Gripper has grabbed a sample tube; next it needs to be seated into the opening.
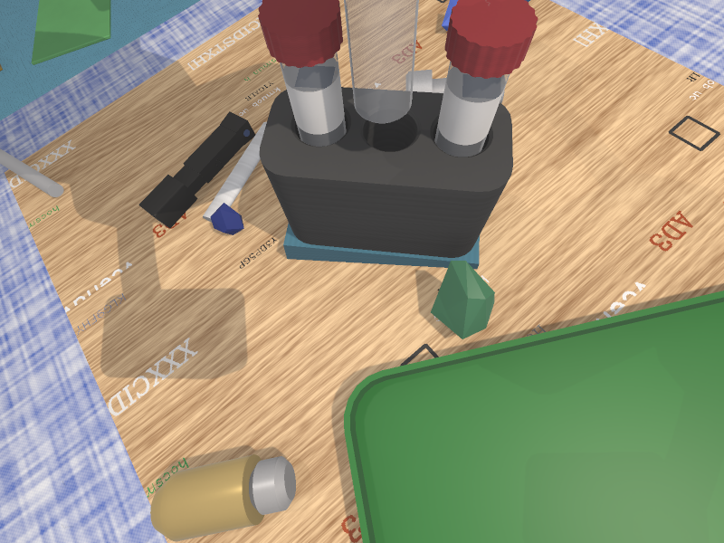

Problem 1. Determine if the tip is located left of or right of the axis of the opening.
Left
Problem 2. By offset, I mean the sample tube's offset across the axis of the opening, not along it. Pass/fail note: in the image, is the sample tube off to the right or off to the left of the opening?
Off to the left
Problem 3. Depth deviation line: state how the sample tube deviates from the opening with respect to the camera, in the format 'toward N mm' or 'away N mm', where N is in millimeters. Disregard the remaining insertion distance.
toward 8.4 mm
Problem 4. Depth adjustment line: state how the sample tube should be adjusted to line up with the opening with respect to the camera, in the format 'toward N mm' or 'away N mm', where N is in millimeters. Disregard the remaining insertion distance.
away 8.4 mm
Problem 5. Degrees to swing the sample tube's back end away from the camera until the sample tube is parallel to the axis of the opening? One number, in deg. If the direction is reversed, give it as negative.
-2
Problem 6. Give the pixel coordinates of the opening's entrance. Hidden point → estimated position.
(390, 127)
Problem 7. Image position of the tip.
(382, 104)
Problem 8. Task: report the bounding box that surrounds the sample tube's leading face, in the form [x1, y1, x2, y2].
[357, 86, 408, 123]
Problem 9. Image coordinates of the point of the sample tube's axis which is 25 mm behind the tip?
(381, 22)
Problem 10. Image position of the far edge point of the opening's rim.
(390, 106)
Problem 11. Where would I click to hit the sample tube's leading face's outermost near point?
(382, 123)
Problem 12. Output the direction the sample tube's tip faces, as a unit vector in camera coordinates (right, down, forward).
[0.06, 0.41, 0.91]
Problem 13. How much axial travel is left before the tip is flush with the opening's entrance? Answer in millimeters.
18.5 mm
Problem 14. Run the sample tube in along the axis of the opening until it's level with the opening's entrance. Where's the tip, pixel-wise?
(382, 145)
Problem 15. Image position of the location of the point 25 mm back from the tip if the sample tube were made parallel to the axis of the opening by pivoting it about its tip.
(383, 24)
